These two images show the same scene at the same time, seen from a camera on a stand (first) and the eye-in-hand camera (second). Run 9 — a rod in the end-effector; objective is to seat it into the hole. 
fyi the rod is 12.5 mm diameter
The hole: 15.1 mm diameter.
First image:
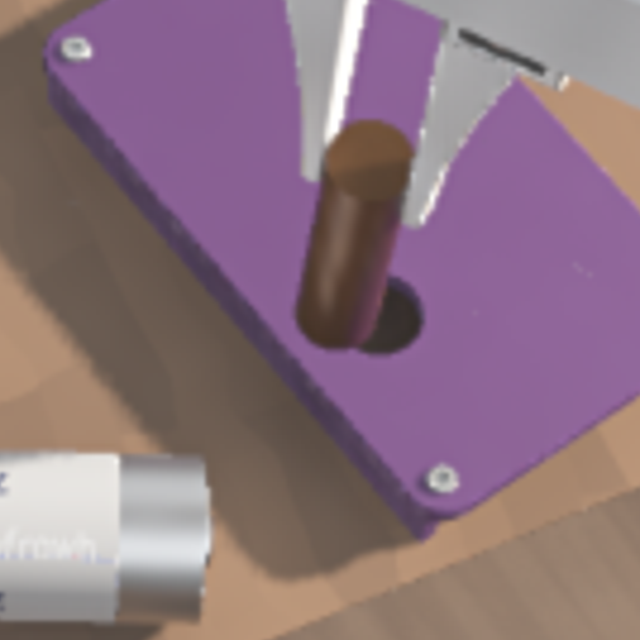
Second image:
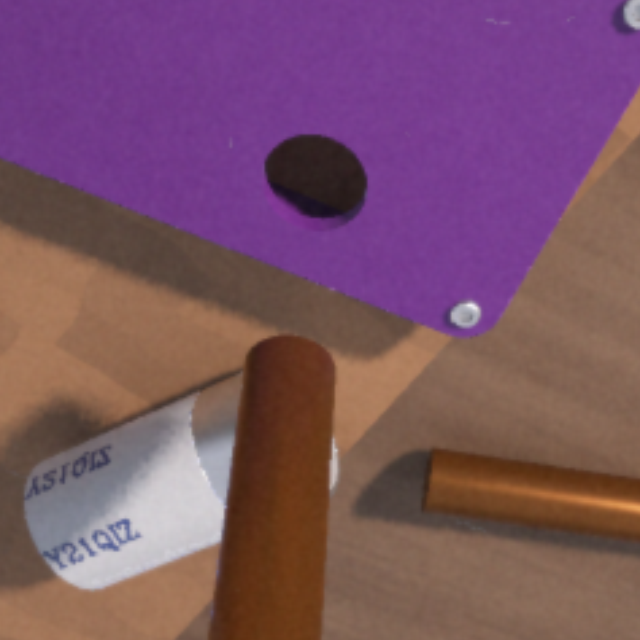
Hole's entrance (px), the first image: (377, 313)
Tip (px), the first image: (335, 313)
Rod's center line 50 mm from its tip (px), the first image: (365, 185)
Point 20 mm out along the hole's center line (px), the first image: (391, 253)
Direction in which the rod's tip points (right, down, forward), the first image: [0.01, 0.38, 0.93]
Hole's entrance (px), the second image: (314, 184)
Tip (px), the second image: (290, 369)
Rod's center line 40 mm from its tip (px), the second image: (267, 610)
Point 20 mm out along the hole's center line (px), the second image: (299, 258)
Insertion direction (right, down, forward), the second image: [0.00, -0.69, 0.73]
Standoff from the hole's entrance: 23.4 mm
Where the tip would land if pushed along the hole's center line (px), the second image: (307, 276)
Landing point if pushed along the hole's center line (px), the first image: (320, 382)

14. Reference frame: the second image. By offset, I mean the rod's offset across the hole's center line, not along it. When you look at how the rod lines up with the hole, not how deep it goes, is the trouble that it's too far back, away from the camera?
Yes

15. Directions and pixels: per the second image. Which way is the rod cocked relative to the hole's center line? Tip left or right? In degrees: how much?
Left, 4°

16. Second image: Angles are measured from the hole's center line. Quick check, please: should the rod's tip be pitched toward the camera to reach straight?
No

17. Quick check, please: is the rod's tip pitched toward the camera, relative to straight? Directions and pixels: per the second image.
Yes
